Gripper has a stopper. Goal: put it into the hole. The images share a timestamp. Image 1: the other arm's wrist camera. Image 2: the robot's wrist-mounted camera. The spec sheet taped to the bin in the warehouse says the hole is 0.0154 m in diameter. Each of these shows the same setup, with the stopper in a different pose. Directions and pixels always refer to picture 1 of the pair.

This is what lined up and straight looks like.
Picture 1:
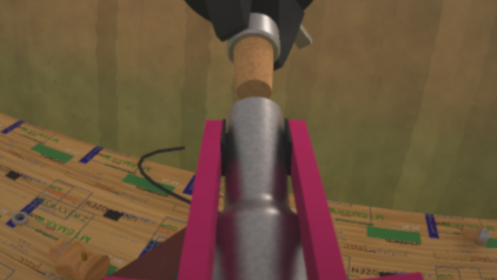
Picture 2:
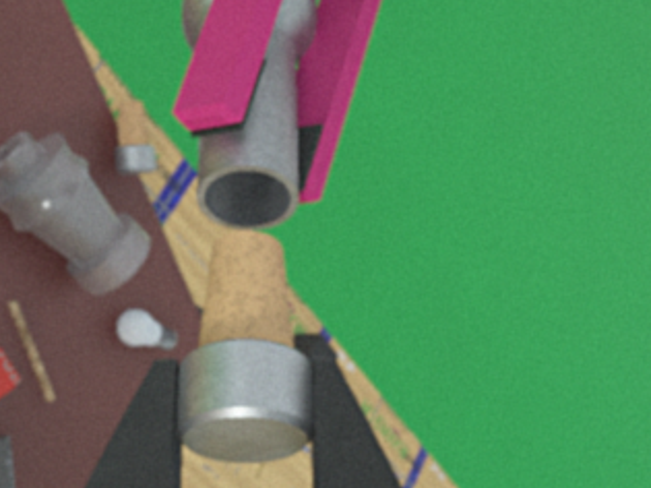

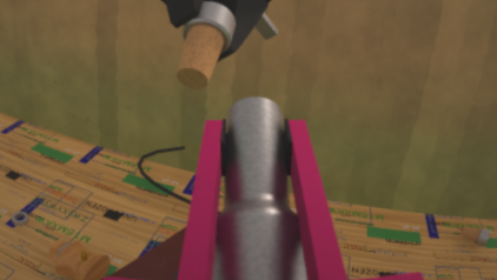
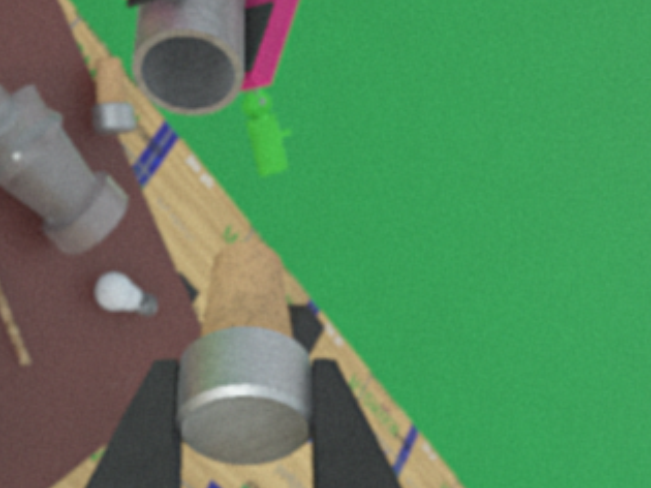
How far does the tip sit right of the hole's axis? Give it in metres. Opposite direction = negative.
-0.0226
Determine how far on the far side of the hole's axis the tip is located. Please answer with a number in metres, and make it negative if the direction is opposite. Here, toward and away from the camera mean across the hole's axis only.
0.0066
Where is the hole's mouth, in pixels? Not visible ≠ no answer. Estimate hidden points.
(254, 116)

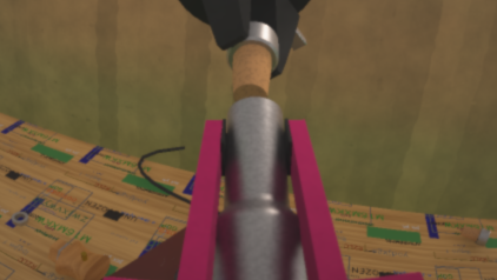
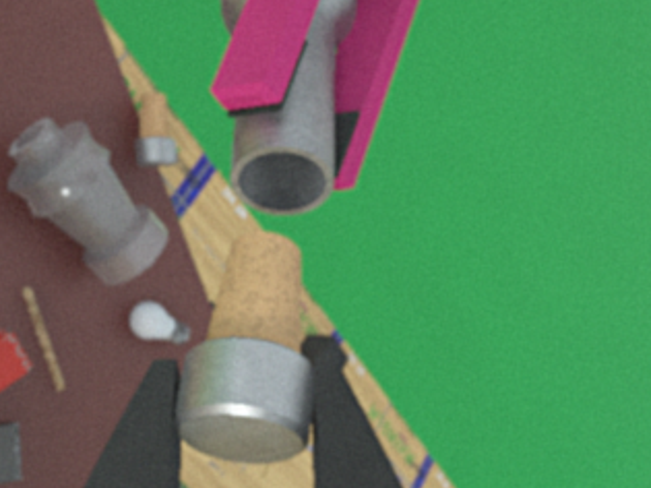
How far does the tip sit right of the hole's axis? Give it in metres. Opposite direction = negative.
-0.0015
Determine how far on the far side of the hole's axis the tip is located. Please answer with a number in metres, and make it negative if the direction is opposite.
0.0038
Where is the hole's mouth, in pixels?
(254, 116)

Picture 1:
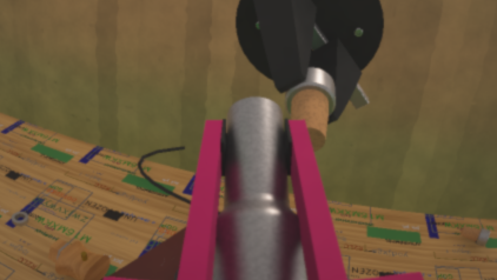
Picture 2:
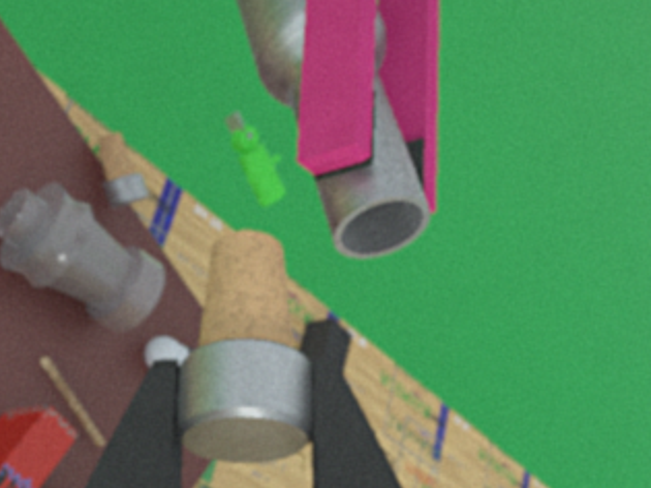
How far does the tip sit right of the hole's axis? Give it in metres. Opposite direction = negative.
0.0177
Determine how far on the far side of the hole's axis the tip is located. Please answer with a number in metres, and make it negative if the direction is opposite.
0.0191
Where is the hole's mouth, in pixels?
(254, 116)

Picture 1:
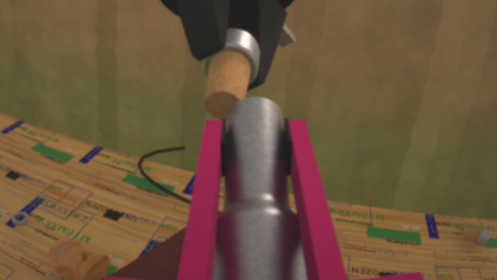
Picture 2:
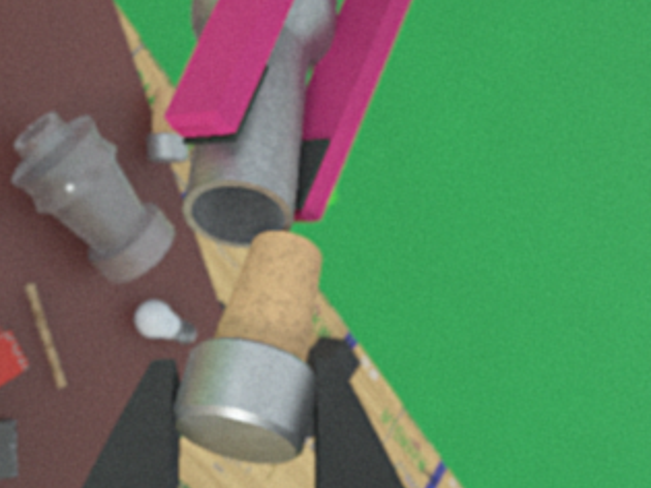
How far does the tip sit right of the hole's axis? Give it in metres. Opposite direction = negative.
-0.0103
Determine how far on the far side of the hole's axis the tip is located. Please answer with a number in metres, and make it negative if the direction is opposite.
-0.0027
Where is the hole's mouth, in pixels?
(254, 116)

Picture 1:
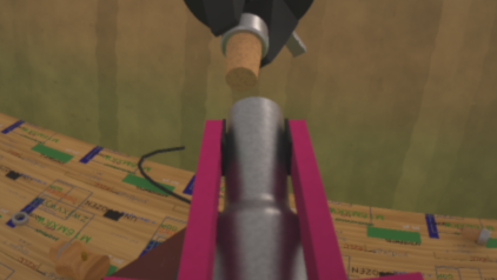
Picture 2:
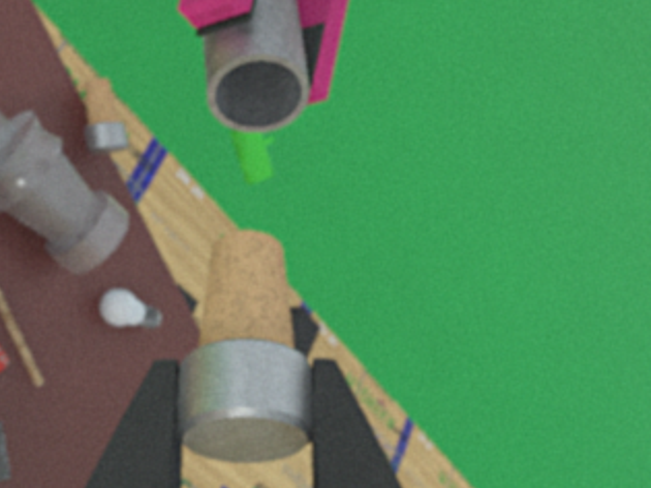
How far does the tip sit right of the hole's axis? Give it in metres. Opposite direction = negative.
-0.0047
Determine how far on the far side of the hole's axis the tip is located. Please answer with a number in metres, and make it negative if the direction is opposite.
0.0084
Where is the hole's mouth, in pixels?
(254, 116)
